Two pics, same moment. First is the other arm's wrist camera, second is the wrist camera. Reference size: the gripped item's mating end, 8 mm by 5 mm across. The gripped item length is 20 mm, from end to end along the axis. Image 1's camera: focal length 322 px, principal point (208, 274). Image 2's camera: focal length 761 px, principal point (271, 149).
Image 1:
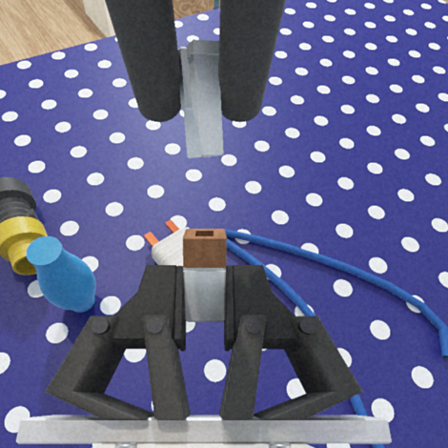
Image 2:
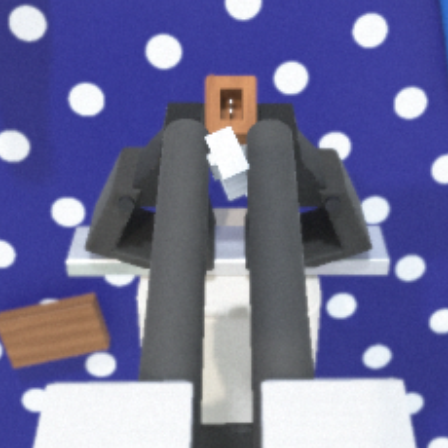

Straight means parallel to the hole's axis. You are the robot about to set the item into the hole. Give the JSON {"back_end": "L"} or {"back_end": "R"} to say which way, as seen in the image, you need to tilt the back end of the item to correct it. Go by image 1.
{"back_end": "R"}
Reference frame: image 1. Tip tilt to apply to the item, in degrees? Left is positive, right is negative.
+4°
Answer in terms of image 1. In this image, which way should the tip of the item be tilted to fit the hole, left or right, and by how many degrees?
Left, 4 degrees
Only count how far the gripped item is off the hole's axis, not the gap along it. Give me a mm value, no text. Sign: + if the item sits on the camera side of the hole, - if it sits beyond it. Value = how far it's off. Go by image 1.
27.4
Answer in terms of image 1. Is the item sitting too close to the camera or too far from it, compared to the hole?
Too close
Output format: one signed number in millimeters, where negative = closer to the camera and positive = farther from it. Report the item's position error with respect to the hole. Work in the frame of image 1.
-27.4
